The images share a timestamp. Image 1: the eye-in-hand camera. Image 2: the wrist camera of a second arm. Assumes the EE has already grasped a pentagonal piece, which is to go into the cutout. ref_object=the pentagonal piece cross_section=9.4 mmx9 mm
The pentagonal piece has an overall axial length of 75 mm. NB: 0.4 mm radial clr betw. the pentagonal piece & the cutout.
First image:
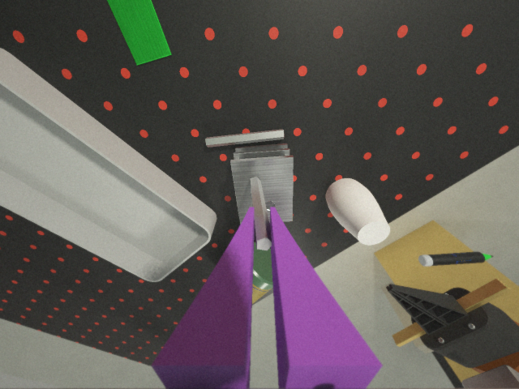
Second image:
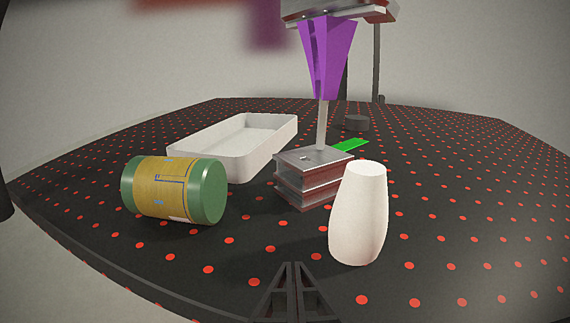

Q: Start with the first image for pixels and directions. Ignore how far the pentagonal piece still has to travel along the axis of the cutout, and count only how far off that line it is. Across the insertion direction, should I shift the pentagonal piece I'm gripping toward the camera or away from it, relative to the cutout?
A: I should shift it away from the camera.
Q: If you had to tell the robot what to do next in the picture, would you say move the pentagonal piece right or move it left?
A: I'd say move it right.
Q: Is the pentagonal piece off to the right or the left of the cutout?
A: It's off to the left.
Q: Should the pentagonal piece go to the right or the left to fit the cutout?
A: It should go to the right.
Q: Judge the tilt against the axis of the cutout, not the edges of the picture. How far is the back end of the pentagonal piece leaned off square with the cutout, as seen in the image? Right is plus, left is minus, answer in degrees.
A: 4.9°
